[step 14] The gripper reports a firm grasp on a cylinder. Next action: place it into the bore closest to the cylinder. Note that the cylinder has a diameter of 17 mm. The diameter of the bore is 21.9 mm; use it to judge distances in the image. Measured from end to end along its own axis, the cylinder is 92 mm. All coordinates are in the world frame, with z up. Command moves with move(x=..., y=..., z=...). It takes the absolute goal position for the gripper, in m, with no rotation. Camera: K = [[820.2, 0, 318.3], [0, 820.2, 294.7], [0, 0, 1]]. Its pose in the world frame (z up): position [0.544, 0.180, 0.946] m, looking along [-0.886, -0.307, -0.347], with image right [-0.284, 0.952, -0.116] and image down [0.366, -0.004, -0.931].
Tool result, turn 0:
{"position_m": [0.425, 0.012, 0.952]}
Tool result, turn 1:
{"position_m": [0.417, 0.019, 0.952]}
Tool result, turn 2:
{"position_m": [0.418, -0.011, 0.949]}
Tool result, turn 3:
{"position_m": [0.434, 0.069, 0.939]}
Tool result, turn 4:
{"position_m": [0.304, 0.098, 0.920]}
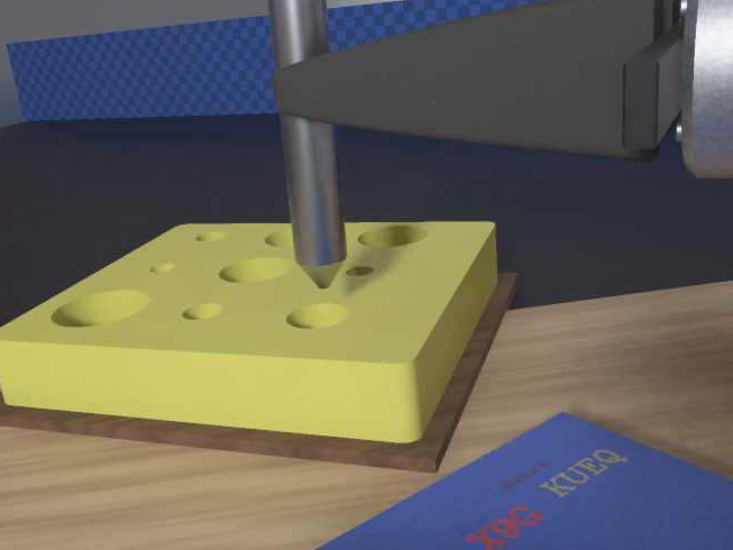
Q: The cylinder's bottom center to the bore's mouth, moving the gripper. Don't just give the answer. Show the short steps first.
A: Now at [0.304, 0.098, 0.920]
Move by [-0.005, -0.005, -0.012]
x: 0.304 - 0.005 = 0.299
y: 0.098 - 0.005 = 0.093
z: 0.920 - 0.012 = 0.908
Final answer: move(x=0.299, y=0.093, z=0.908)
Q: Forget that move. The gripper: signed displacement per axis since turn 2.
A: [-0.114, 0.109, -0.029]
